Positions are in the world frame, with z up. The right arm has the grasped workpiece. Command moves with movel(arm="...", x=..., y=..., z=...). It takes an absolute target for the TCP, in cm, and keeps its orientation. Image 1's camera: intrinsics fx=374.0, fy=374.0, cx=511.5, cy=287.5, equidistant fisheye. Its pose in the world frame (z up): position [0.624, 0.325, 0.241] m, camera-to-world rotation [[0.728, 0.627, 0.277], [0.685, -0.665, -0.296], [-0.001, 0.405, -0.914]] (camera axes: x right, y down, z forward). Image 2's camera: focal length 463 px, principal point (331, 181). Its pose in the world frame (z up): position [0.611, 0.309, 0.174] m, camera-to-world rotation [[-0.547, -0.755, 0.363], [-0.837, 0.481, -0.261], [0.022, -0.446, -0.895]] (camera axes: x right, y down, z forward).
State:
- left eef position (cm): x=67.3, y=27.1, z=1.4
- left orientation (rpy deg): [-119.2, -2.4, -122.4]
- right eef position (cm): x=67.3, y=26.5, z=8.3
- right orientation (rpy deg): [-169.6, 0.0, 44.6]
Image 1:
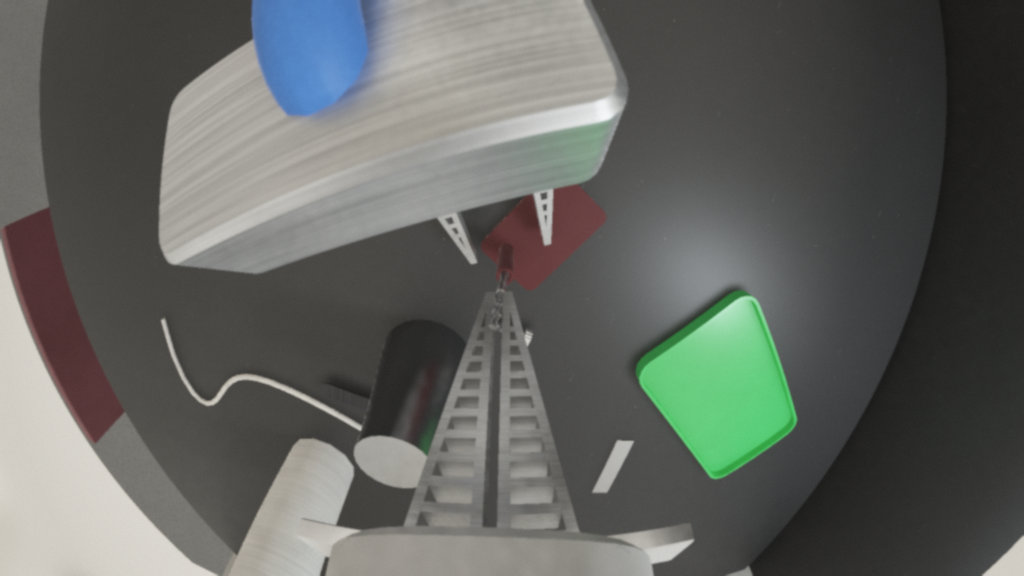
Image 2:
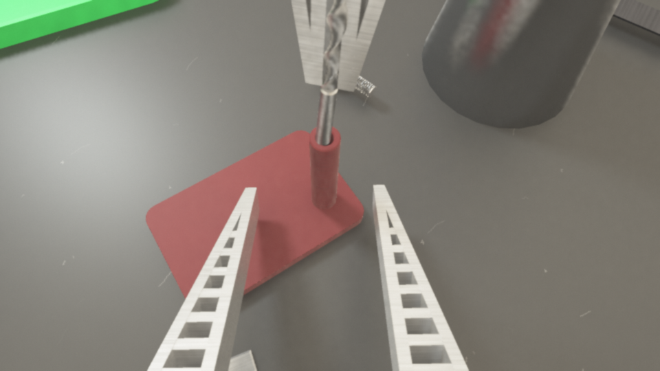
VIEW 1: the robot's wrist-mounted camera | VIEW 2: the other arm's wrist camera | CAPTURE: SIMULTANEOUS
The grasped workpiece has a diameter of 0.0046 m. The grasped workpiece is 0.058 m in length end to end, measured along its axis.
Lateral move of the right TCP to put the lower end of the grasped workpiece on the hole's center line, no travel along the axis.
movel(arm="right", x=67.5, y=26.3, z=8.3)
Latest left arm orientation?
[-119.2, -2.4, -122.4]
